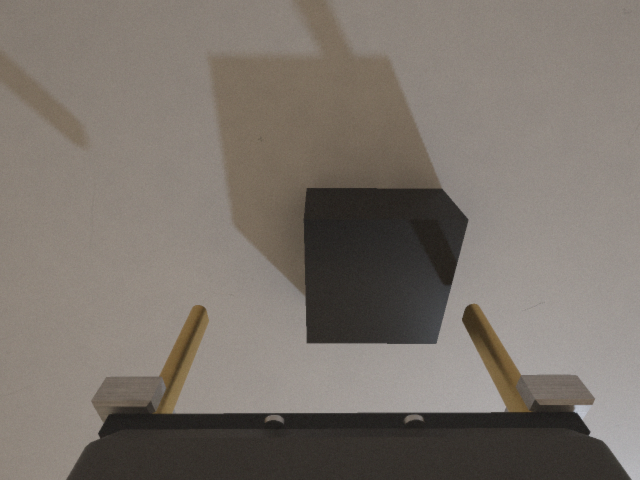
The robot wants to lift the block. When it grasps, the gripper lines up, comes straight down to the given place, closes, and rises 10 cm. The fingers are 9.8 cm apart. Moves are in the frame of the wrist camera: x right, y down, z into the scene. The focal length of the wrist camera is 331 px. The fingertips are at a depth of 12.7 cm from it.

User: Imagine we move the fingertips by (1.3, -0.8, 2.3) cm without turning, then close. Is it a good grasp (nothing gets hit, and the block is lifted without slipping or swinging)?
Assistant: Yes.

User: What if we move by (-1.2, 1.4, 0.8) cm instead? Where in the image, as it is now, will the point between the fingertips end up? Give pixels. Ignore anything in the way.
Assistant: (303, 345)
